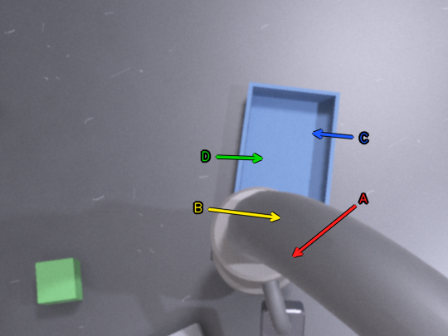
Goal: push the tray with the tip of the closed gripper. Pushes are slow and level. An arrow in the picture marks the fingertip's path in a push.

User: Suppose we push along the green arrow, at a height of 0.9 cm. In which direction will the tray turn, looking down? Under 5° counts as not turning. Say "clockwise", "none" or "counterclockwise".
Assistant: none
